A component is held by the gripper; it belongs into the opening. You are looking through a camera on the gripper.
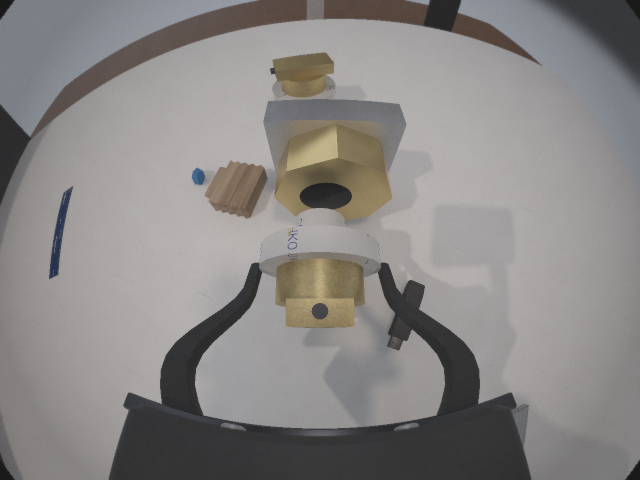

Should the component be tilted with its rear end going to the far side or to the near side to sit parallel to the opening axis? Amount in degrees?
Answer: 0°
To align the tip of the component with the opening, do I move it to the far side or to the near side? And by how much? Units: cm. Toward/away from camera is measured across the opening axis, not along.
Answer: 0.09 cm to the far side
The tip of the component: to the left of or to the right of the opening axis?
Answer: left
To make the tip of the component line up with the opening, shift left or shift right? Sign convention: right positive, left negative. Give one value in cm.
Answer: +0.30
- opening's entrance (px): (325, 197)
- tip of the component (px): (320, 219)
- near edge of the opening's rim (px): (326, 182)
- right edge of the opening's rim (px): (351, 197)
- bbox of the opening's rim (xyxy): [299, 182, 351, 209]
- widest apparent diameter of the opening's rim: 52 px
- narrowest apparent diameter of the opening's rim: 27 px
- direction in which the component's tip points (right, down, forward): [0.00, -0.93, 0.36]
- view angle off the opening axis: 59°
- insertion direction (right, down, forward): [0.00, -0.93, 0.36]
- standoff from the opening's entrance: 1.30 cm
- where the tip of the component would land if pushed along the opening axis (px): (320, 196)
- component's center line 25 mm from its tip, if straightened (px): (320, 268)
